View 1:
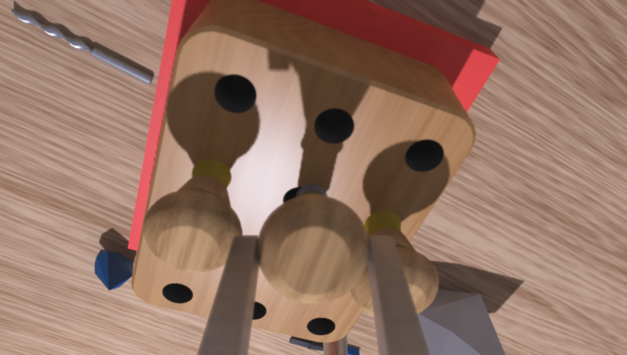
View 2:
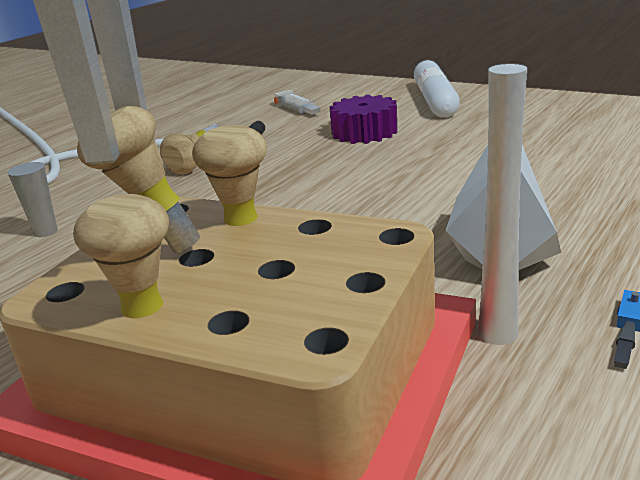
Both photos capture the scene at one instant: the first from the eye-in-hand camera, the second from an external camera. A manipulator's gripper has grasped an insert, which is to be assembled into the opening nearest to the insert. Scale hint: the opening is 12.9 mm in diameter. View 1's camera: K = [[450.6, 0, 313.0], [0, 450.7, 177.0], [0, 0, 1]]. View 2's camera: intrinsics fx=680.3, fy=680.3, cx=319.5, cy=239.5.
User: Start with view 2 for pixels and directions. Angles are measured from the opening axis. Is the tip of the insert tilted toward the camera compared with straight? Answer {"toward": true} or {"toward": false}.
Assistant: {"toward": true}
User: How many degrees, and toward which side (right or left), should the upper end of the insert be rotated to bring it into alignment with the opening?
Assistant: 20° to the right
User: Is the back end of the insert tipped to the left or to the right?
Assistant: left
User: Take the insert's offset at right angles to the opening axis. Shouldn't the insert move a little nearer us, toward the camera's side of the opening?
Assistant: Yes
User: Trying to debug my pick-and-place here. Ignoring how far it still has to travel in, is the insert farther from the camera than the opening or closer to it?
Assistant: Farther
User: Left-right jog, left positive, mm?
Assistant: -2 mm
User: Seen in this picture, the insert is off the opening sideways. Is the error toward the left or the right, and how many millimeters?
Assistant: Toward the left, 2 mm
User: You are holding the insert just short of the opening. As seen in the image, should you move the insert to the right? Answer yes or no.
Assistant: Yes
